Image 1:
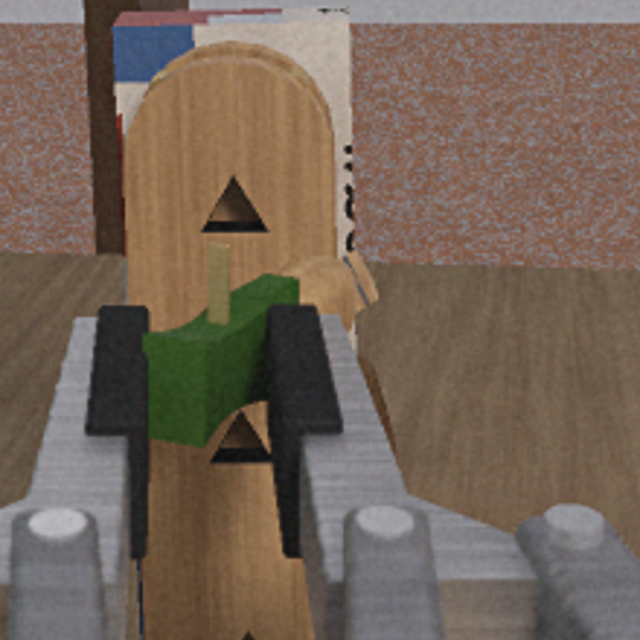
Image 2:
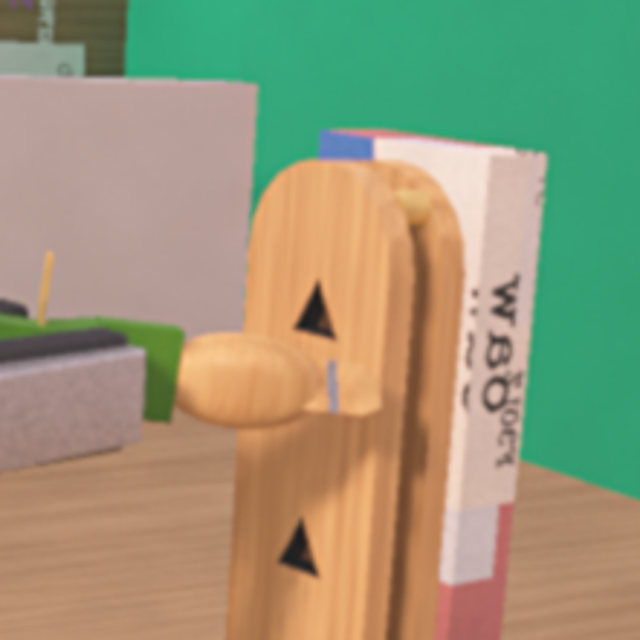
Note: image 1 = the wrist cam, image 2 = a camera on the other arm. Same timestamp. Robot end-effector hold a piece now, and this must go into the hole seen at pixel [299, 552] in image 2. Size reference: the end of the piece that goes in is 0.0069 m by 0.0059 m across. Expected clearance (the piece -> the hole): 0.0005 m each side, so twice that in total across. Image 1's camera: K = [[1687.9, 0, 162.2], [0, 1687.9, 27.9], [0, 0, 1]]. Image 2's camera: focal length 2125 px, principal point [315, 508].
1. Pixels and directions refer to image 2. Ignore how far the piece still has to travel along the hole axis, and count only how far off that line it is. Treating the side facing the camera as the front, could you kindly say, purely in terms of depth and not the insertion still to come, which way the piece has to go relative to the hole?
Toward the back

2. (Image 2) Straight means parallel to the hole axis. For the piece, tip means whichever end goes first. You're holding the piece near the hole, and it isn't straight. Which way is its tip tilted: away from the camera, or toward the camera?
toward

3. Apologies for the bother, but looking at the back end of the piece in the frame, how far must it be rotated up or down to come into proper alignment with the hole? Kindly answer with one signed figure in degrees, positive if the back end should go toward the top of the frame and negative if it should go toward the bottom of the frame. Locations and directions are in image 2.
-12°

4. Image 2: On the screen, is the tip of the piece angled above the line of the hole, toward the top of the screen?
No

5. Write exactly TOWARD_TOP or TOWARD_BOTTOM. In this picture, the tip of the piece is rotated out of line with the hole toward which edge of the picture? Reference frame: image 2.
TOWARD_BOTTOM

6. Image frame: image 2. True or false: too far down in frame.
False

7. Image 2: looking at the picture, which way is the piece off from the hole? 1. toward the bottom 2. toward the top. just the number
2

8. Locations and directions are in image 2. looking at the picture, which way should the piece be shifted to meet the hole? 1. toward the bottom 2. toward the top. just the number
1
